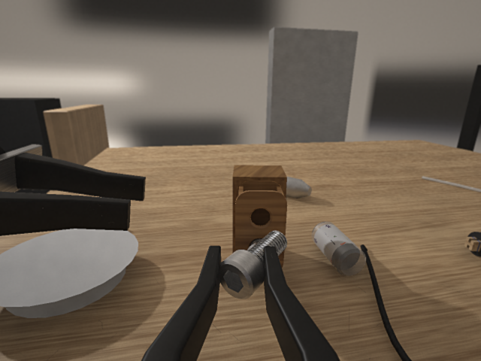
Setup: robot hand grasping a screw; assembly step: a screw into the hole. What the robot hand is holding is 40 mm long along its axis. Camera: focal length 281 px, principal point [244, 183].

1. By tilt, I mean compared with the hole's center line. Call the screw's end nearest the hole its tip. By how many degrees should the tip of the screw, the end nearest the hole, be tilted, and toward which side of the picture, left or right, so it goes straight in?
34° to the left
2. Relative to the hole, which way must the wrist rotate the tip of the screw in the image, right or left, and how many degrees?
Left, 34 degrees
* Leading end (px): [277, 240]
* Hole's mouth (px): [260, 218]
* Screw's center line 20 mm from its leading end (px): [257, 258]
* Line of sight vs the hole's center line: 26 deg
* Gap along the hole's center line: 32 mm
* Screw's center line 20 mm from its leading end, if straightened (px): [282, 262]
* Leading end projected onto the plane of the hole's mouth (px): [272, 214]
